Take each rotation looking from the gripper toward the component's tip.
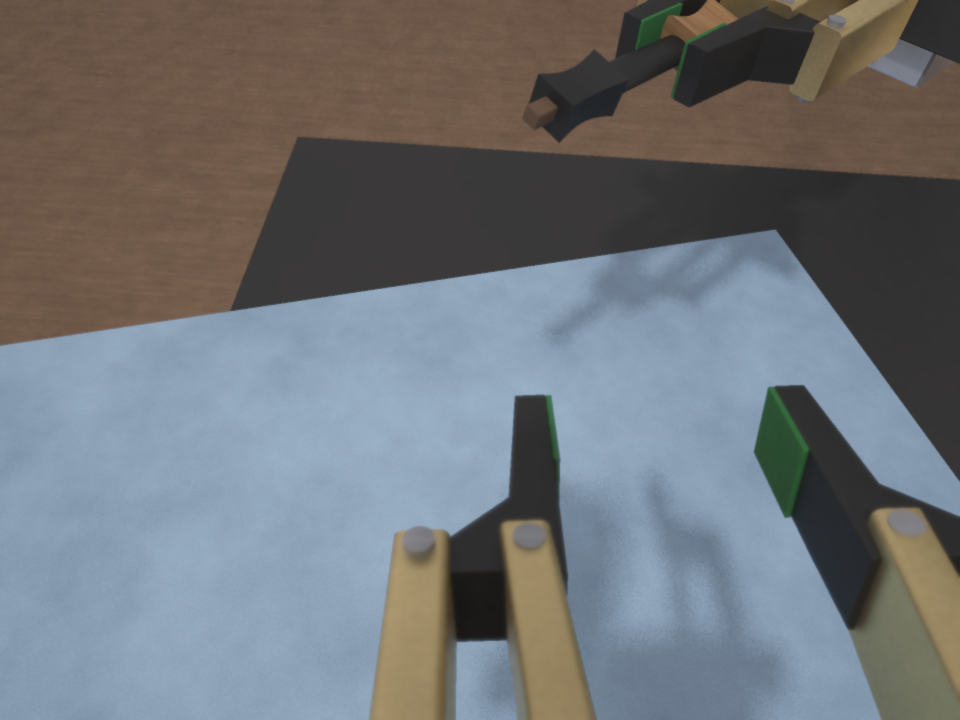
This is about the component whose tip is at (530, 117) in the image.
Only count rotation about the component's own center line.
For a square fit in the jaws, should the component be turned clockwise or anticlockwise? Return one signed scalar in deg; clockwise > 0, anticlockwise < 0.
13
